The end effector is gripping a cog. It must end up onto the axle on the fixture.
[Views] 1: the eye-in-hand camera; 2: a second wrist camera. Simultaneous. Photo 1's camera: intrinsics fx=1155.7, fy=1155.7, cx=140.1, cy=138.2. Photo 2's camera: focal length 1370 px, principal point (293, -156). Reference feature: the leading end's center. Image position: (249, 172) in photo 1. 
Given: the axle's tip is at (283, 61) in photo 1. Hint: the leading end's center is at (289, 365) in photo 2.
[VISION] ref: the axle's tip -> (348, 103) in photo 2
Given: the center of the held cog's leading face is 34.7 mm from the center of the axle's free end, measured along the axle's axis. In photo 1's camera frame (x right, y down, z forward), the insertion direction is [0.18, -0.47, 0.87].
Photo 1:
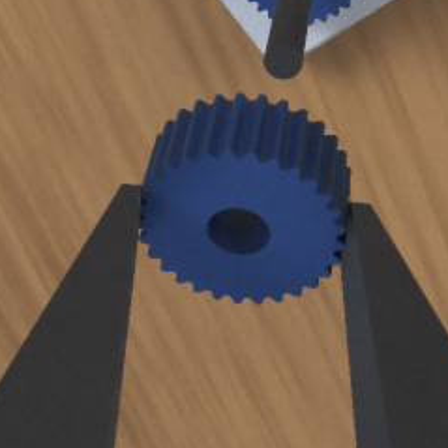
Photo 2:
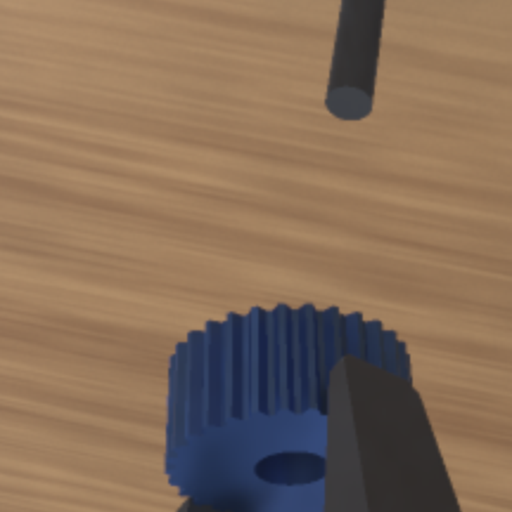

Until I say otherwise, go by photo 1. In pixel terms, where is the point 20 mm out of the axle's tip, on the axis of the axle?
(271, 126)

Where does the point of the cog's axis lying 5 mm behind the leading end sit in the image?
(244, 202)

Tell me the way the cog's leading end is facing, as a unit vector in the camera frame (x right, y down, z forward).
[0.20, -0.63, 0.75]

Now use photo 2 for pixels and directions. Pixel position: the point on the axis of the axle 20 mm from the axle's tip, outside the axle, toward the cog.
(328, 242)

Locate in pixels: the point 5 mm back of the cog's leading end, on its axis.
(291, 417)

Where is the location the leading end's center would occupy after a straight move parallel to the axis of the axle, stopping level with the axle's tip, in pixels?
(331, 104)

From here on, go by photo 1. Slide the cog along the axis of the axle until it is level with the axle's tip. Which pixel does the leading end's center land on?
(274, 50)

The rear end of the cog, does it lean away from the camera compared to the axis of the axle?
Yes

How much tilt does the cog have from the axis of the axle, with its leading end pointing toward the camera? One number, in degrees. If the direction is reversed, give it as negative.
11.8

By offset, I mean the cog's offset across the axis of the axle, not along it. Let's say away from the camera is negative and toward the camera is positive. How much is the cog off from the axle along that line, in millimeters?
+1 mm

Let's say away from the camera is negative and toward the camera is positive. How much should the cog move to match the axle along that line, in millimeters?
-1 mm

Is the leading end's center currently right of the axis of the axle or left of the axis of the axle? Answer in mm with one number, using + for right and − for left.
-2

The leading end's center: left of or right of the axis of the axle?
Left
